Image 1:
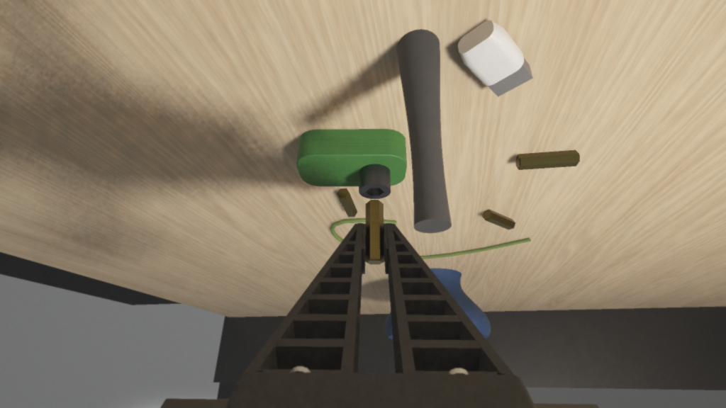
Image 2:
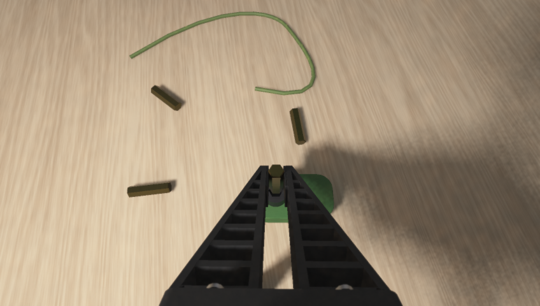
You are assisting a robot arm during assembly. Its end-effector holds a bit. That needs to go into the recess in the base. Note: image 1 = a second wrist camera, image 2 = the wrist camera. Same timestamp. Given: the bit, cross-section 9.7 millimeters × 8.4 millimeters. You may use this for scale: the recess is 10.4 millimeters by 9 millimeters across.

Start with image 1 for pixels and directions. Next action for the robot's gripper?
It's lined up and straight, so slide it straight in.
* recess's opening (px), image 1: (374, 192)
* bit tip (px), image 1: (374, 202)
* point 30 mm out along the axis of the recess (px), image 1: (375, 243)
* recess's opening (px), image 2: (275, 190)
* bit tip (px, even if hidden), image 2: (276, 187)
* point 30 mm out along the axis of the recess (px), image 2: (276, 176)
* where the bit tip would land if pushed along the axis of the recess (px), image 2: (276, 190)
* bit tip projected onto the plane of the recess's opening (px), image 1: (374, 191)
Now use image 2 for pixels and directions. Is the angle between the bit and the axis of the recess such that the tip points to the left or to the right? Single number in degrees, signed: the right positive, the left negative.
0
